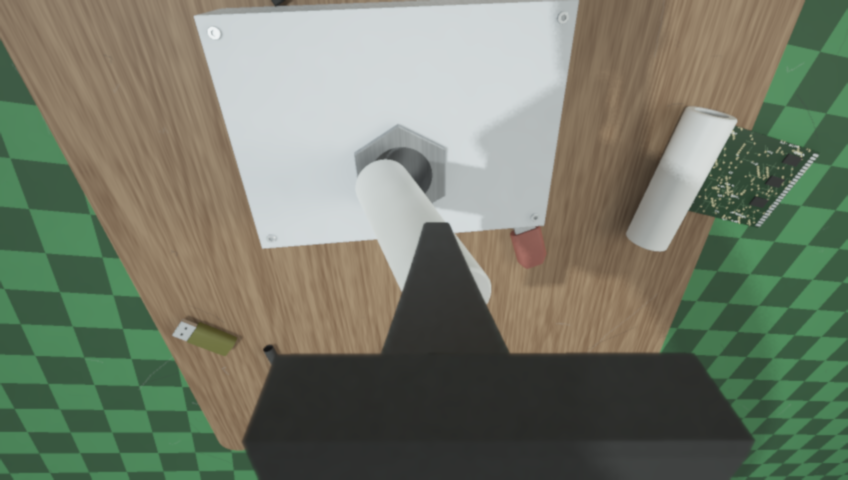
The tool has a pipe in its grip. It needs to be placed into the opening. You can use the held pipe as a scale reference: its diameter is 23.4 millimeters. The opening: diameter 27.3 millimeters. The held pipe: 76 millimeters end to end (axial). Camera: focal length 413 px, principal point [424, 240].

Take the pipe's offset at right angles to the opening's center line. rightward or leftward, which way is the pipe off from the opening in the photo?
leftward

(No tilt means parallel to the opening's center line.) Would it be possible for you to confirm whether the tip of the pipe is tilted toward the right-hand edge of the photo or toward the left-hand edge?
It is tilted toward the left-hand edge.
